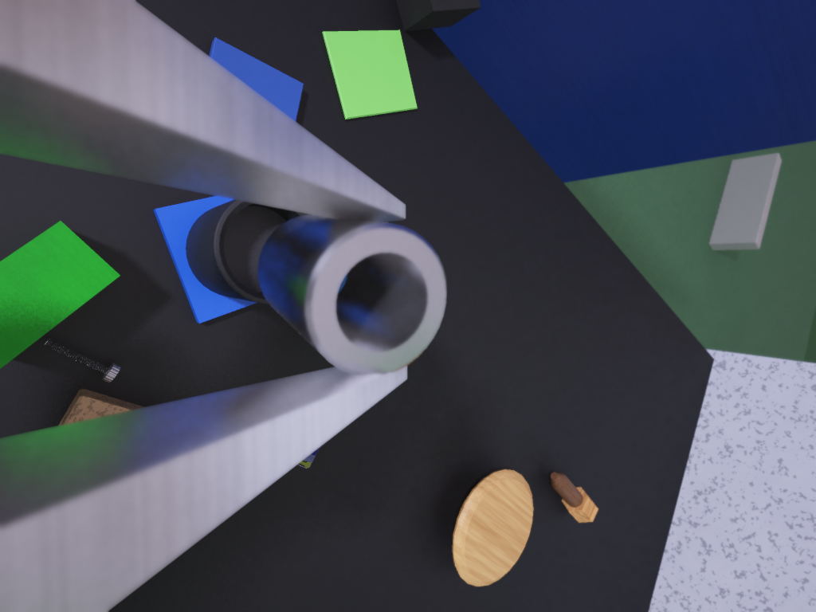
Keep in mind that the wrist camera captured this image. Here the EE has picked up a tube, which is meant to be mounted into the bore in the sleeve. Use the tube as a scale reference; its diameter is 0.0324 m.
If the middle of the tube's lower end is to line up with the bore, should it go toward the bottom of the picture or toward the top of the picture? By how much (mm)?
Up, 7.6 mm

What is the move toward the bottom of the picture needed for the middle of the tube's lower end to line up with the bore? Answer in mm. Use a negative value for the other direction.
-7.6

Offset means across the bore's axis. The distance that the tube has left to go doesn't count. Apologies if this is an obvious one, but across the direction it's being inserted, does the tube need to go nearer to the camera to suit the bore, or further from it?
further

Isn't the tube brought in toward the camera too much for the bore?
Yes

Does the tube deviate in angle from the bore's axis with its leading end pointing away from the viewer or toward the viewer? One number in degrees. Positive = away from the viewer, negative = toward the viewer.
+8

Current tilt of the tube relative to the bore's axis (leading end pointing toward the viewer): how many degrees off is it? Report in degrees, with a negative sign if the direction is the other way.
-8

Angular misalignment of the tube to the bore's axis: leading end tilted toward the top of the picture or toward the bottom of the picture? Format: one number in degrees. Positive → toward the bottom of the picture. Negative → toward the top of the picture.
-7

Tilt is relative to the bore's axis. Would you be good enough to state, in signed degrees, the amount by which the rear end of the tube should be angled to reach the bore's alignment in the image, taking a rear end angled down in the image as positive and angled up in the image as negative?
-7°

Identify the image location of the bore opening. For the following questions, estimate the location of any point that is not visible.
(273, 248)

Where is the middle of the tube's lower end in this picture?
(314, 270)

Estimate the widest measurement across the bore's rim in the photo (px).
95 px

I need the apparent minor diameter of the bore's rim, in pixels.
89 px

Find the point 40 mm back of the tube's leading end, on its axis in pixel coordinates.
(369, 296)

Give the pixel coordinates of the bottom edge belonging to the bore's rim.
(276, 294)

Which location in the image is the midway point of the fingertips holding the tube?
(384, 292)

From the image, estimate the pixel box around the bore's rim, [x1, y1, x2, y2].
[225, 201, 316, 294]

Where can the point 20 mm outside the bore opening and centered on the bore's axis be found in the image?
(295, 246)

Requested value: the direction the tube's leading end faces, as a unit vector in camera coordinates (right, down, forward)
[-0.48, -0.21, 0.85]

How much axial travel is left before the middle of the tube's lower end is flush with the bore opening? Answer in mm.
38.5 mm

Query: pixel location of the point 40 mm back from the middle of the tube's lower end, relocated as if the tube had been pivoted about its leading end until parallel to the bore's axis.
(392, 272)

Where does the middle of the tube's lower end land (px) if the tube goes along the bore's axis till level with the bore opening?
(268, 269)
